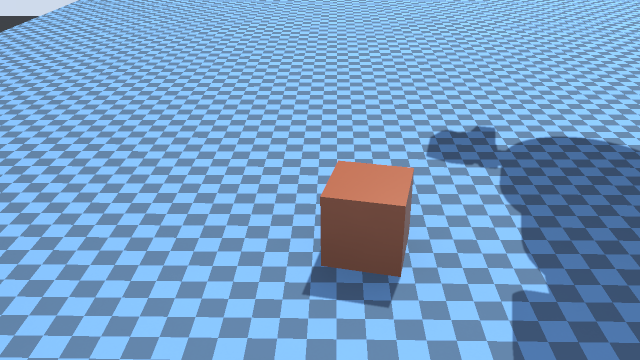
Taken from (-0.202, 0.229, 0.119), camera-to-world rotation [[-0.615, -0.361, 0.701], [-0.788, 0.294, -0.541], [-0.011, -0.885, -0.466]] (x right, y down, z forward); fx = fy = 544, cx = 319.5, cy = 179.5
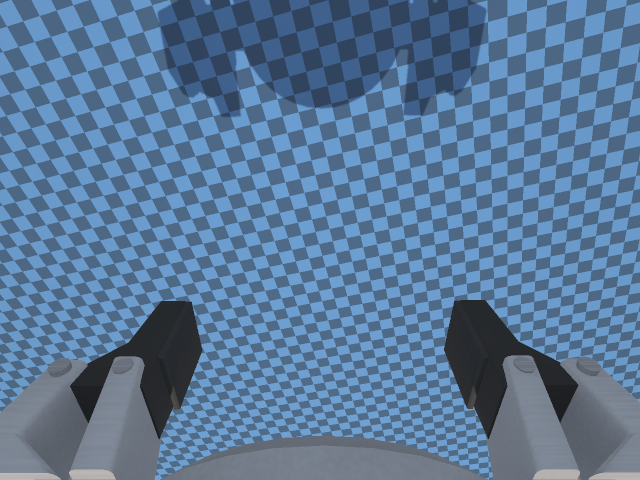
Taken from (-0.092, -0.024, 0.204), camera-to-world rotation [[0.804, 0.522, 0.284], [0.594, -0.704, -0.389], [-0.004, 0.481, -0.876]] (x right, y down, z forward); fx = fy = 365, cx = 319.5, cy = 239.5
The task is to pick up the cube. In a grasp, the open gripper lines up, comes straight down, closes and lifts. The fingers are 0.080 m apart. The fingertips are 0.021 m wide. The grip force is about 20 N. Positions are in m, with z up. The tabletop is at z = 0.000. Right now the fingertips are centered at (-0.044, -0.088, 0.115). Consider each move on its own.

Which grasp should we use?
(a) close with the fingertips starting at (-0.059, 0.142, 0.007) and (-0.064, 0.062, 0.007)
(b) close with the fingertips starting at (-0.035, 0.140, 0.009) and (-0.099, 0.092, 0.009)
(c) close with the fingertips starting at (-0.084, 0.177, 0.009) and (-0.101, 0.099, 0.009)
(b)

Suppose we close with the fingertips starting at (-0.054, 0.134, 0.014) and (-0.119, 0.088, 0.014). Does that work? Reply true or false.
true

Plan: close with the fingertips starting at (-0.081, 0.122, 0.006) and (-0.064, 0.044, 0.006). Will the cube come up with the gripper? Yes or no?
No

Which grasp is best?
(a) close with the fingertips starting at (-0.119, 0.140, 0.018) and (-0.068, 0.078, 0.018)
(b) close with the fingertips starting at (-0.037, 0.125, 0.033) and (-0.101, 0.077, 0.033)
(a)

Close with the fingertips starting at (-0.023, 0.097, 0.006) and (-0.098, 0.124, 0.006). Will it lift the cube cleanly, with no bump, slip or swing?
Yes.
